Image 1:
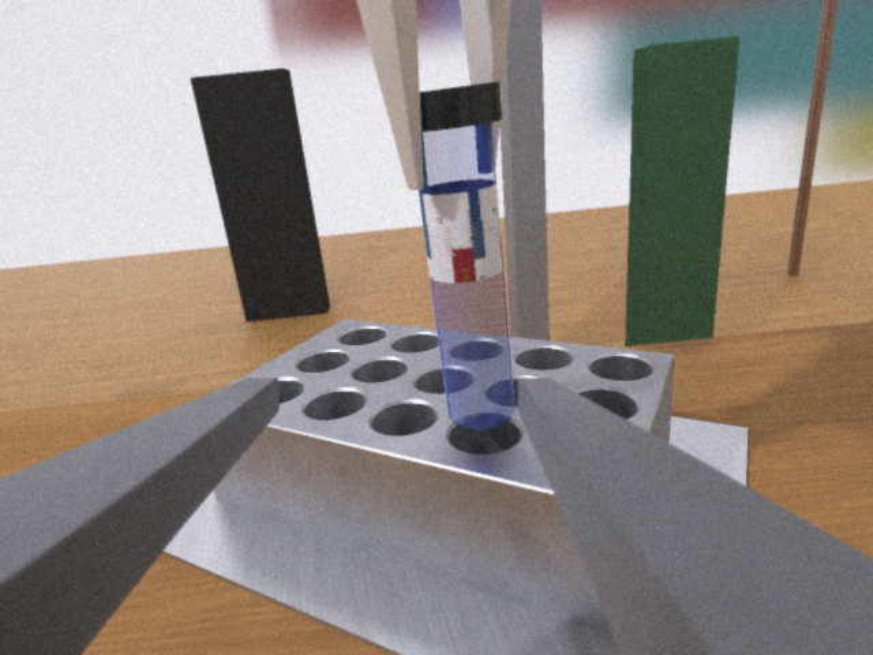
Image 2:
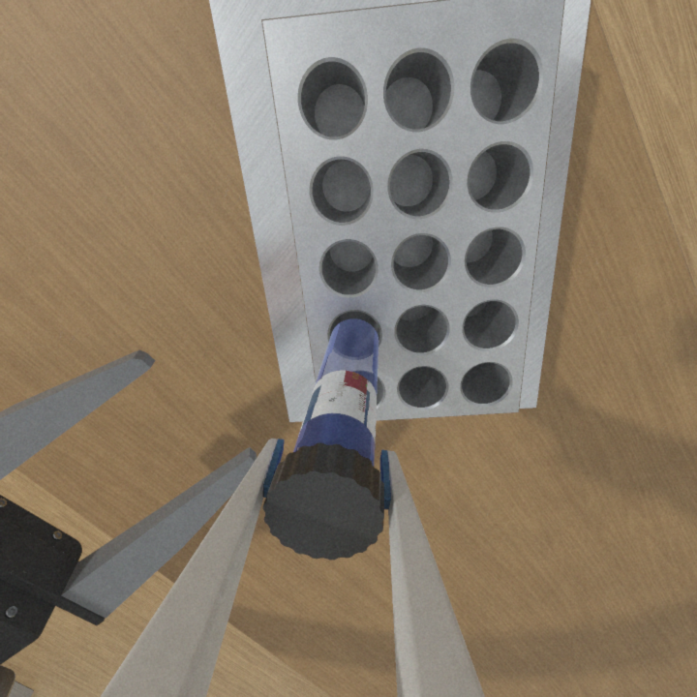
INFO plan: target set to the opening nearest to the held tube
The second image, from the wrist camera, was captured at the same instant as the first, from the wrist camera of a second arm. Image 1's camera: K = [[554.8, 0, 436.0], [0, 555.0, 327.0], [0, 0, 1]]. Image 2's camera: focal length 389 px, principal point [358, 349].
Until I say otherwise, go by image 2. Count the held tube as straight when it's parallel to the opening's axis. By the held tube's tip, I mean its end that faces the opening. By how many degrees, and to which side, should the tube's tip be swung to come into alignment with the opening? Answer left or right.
3 degrees, left
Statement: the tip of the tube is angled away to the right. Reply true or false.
true
